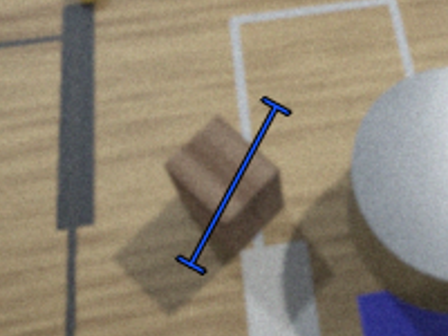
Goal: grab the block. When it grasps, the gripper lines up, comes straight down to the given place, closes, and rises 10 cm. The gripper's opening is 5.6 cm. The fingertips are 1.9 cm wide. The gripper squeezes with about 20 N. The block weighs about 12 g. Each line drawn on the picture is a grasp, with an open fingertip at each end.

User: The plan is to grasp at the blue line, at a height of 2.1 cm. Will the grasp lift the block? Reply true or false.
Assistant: true
